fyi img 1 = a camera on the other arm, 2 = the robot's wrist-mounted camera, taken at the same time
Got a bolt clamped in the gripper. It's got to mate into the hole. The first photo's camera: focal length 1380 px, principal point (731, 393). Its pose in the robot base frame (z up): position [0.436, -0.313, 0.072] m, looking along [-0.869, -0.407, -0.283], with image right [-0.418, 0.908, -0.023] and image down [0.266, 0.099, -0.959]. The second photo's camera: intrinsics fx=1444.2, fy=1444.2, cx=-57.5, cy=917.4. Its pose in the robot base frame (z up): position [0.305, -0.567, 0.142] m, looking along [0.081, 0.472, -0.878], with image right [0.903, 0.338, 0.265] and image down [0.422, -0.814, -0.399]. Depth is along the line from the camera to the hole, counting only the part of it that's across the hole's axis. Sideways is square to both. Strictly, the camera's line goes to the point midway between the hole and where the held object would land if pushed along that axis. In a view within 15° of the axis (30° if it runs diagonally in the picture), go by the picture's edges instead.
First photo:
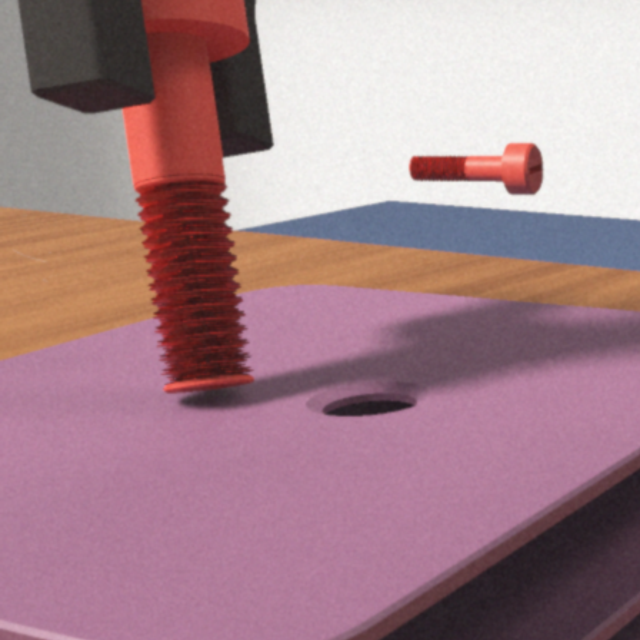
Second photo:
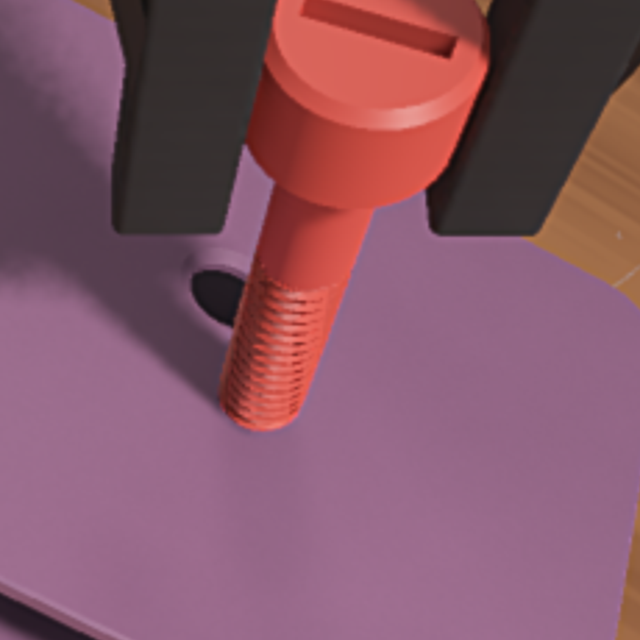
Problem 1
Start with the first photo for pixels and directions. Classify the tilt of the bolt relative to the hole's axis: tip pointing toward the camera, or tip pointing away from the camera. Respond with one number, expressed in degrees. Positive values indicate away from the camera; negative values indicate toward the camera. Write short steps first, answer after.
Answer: If it were straight, the bolt would be seen about 75° from end-on
It's seen about 93° from end-on
Its upper end leans 93 - 75 = 18° away from the camera, so its tip points toward the camera
=> -18
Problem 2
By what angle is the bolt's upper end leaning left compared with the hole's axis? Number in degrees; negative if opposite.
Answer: 1
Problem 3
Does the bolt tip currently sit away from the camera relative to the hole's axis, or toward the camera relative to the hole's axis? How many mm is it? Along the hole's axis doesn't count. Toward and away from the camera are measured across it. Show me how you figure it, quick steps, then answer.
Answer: The first photo: tip at (209, 387), hole at (369, 398)
The second photo: tip at (259, 395), hole at (233, 290)
Let g be the gap along the axis, d the offset away from the first photo's camera, and s the offset to the right in the first photo
s ≈ -16.7 mm
In the first photo it looks 2.9 mm out along the axis: 0.96 g + 0.27 d + 0.01 s = 2.9
In the second photo it looks -7.9 mm out along the axis: 0.81 g - 0.44 d + 0.39 s = -7.9
Solving: g = 1.5 mm, d = 6.0 mm
=> Away, 6.0 mm
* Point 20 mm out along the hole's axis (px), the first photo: (351, 220)
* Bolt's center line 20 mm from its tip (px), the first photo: (184, 210)
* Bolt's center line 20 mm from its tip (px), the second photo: (299, 271)
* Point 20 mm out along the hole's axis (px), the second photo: (315, 145)
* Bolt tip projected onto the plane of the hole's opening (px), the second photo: (253, 405)
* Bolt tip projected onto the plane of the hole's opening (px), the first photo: (211, 400)
